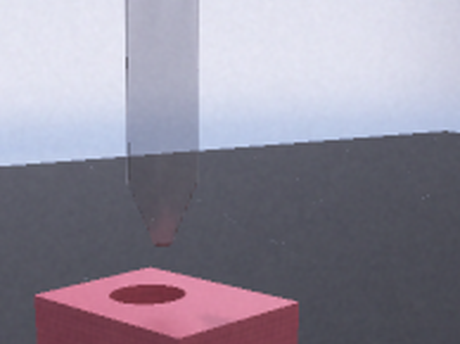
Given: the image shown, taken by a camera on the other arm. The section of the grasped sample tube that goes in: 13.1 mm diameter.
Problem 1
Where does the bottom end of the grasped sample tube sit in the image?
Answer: [162, 244]

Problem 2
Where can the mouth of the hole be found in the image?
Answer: [147, 294]

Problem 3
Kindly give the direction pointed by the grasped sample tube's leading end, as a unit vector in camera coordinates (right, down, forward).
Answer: [0.02, 0.94, 0.33]

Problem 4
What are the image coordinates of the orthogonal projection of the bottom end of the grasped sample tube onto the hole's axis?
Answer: [146, 241]

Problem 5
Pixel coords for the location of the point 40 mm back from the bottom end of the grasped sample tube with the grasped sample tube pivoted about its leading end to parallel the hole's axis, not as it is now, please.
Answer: [157, 24]

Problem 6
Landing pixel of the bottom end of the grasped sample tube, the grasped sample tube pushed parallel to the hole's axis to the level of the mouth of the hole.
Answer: [163, 298]

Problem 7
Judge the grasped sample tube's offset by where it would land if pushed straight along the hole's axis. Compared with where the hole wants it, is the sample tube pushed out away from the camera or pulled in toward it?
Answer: Pulled in

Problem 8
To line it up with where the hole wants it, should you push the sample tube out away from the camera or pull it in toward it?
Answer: Push out

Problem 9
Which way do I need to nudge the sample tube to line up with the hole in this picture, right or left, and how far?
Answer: Left, 3.1 mm

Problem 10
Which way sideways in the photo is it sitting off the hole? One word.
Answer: right
